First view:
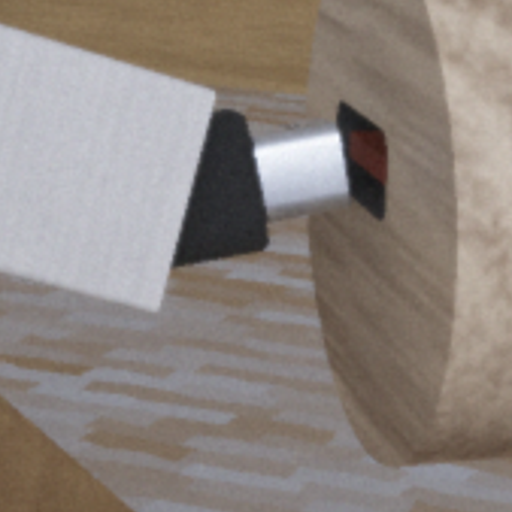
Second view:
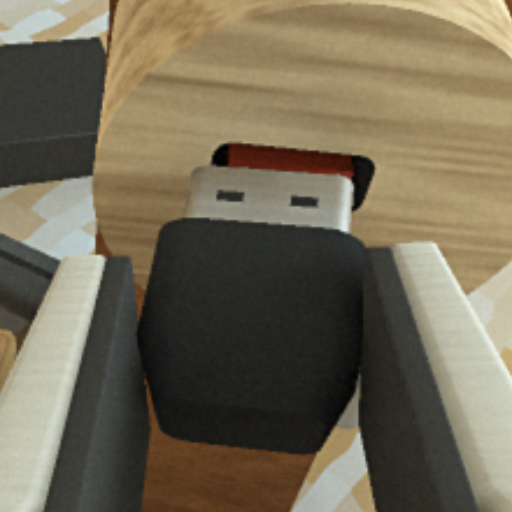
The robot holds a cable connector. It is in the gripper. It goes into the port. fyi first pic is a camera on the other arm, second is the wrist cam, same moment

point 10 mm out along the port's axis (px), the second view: (296, 250)
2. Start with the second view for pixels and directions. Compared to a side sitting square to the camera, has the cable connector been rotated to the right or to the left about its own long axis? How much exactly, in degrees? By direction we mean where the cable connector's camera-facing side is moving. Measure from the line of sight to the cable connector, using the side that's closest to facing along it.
left, 5 degrees
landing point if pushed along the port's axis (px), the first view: (355, 160)
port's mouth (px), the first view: (360, 159)
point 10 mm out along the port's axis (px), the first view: (255, 164)
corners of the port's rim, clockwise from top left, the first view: (337, 96), (388, 133), (385, 226), (335, 183)
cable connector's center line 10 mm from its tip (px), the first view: (230, 180)
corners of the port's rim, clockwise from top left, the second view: (215, 140), (380, 157), (358, 215), (203, 200)
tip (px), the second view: (271, 192)
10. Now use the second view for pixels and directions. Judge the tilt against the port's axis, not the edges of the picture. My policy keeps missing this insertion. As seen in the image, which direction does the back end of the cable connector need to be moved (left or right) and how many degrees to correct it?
Right, 9 degrees
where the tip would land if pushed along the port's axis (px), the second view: (271, 181)
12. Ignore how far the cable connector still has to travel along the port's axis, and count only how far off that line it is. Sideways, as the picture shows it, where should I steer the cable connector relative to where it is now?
Further right
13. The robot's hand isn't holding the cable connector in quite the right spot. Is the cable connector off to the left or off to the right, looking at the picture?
It's off to the left.
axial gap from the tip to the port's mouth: 0.18 cm
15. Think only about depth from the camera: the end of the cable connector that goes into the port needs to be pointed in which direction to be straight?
Away from the camera
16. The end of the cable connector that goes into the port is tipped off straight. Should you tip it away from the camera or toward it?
away
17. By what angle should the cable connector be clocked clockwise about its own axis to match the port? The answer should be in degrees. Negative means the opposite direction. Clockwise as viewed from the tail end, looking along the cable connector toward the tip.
11
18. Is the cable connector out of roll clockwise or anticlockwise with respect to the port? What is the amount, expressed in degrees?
anticlockwise, 11 degrees
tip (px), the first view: (336, 161)
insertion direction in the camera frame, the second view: [0.00, -0.74, 0.67]
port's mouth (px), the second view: (289, 179)
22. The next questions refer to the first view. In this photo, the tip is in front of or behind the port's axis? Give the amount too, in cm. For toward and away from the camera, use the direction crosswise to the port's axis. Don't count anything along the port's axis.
behind, 0.19 cm
